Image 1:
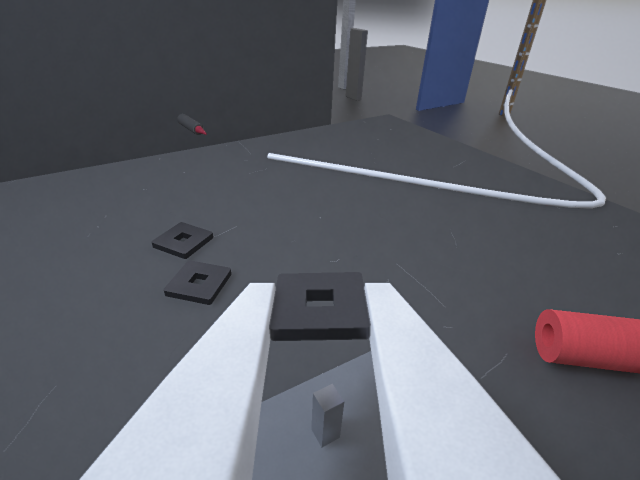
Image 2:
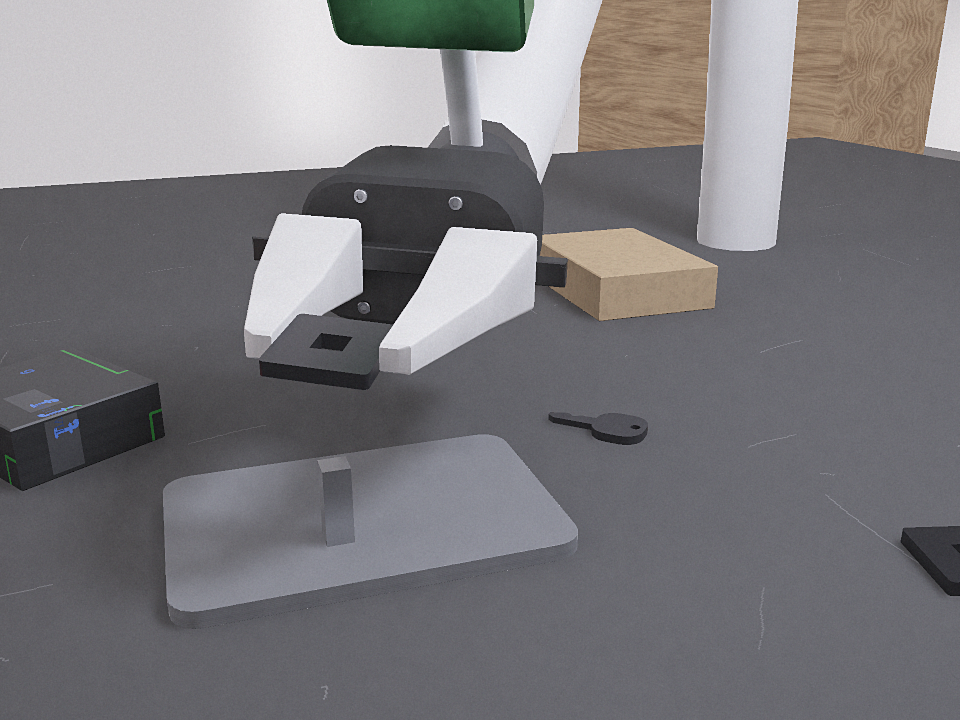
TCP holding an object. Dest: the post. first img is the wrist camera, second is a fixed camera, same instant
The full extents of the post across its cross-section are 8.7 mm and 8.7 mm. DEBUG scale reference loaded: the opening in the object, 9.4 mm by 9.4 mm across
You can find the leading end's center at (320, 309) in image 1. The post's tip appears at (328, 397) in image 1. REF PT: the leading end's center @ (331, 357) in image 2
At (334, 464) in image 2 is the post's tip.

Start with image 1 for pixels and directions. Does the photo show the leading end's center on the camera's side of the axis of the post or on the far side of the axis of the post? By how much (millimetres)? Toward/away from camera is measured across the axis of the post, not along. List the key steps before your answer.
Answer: Image 1: leading end at (320, 309), post at (328, 397)
Image 2: leading end at (331, 357), post at (334, 464)
Let g be the gap along the axis, d the offset away from image 1's camera, and s the offset to the right in image 1
s ≈ -5.1 mm
In image 1 it looks 27.1 mm out along the axis: 0.55 g + 0.84 d + 0.03 s = 27.1
In image 2 it looks 29.6 mm out along the axis: 0.89 g - 0.41 d + 0.19 s = 29.6
Solving: g = 37.9 mm, d = 7.6 mm
So: Far side, 7.6 mm

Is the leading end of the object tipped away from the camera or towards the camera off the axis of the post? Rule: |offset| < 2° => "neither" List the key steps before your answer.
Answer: Leading end at (320, 309)
10 mm back along its center line: (319, 284)
If it were straight, that would be at (321, 287)
The difference has a component of 2.4 px away from the camera
At about 2.05 px/mm, that's 2.4 / 2.05 = 1.2 mm
Its top leans asin(1.2 / 10) = 7° that way, so its leading end points towards the camera
So: Towards

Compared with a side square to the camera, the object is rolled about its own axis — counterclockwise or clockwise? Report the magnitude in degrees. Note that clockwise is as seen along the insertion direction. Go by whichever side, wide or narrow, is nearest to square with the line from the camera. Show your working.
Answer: Across its leading end, its midline runs from (275, 310) to (365, 308)
Square to the camera, that would run from (274, 310) to (365, 307)
So it's rolled about 1° clockwise
So: Clockwise, 1°

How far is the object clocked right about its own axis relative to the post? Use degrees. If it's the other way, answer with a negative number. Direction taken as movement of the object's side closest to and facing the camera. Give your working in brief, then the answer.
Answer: Across its leading end, its midline runs from (275, 310) to (365, 308)
Matched to the post, that would run from (278, 325) to (357, 295)
So it's rolled about 30° left
So: -30

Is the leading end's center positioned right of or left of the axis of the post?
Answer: Left

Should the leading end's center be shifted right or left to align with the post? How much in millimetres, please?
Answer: Right, 5.1 mm
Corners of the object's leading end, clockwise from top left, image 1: (279, 284), (361, 283), (370, 340), (269, 342)
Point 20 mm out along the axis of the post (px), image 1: (331, 363)
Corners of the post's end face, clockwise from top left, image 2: (317, 460), (345, 456), (351, 468), (322, 472)
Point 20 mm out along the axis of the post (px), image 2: (330, 403)
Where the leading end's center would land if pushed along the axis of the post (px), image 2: (339, 478)
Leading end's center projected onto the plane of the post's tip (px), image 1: (316, 378)
